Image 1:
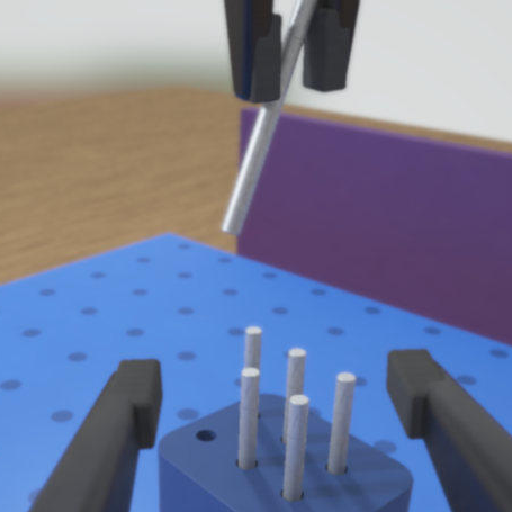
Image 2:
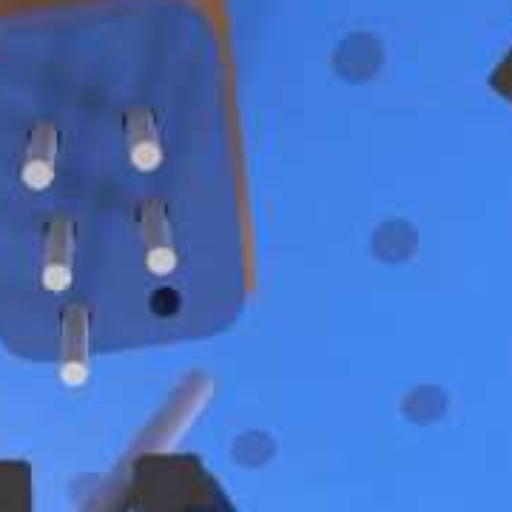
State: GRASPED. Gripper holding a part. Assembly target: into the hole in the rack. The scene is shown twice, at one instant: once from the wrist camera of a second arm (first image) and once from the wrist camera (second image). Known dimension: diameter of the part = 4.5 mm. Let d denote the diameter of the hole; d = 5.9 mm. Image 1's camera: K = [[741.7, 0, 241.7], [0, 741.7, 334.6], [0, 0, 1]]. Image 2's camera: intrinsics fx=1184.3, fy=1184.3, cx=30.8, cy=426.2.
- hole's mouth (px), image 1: [206, 435]
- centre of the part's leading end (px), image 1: [230, 232]
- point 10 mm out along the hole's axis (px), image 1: [206, 404]
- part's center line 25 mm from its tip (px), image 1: [265, 125]
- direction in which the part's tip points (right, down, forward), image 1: [-0.32, 0.92, 0.23]
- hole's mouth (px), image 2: [165, 302]
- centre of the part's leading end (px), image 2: [197, 385]
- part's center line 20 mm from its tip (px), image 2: [150, 449]
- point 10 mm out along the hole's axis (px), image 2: [168, 321]
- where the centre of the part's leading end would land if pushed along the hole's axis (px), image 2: [168, 249]
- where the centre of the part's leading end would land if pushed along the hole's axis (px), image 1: [224, 454]
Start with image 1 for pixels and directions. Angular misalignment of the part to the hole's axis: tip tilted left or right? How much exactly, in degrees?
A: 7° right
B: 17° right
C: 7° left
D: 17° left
D
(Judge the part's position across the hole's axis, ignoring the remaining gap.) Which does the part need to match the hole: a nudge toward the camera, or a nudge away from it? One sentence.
It needs a nudge away from the camera.
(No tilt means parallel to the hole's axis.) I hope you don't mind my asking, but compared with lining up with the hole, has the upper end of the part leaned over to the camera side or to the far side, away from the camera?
Far side
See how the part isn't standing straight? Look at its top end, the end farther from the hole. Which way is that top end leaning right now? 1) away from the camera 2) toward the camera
1
